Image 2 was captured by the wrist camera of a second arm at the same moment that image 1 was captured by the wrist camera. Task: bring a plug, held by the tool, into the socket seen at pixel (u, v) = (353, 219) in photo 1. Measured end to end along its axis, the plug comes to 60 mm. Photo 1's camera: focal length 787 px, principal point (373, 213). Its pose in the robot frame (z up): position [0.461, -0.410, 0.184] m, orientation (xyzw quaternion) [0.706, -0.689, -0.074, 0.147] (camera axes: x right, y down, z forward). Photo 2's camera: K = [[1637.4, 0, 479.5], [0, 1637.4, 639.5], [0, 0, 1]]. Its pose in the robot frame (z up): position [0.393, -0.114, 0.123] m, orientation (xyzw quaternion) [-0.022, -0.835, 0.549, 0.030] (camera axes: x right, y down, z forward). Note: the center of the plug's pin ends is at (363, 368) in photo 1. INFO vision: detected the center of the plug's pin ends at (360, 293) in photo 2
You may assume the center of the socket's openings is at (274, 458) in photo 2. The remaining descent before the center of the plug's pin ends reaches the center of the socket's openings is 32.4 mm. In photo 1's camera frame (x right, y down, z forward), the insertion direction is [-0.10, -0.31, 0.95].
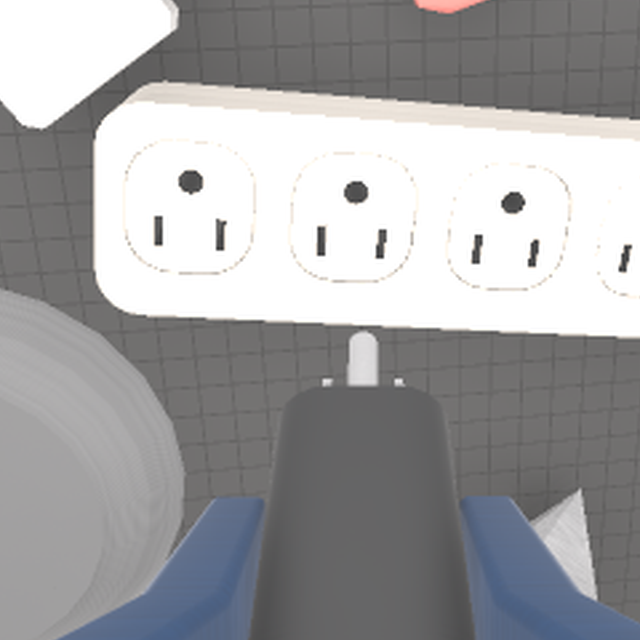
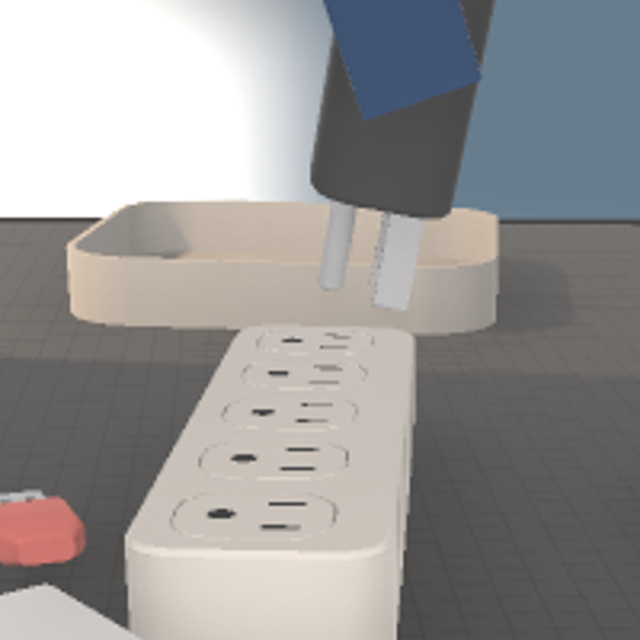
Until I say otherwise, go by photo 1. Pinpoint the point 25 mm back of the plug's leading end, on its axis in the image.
(362, 476)
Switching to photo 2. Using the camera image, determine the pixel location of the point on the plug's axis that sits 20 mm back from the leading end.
(380, 187)
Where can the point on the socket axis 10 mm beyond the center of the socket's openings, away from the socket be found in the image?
(273, 408)
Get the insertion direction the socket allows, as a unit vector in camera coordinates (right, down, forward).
[-0.03, 0.92, 0.39]
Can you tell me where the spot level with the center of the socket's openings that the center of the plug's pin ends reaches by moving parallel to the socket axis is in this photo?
(361, 459)
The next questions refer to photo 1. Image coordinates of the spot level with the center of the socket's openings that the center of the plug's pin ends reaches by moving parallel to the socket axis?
(350, 293)
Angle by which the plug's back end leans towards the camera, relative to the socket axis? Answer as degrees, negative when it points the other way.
-9
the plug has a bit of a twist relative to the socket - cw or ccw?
ccw
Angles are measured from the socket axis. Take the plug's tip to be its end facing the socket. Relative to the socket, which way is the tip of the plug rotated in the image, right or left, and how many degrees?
Right, 7 degrees
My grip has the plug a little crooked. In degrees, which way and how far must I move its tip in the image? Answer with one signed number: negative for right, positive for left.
7°
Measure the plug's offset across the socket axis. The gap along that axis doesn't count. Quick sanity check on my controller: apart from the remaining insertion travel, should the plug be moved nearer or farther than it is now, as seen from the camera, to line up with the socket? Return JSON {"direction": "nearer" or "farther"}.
{"direction": "nearer"}
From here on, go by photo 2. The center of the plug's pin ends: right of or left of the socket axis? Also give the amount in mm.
16.9 mm right
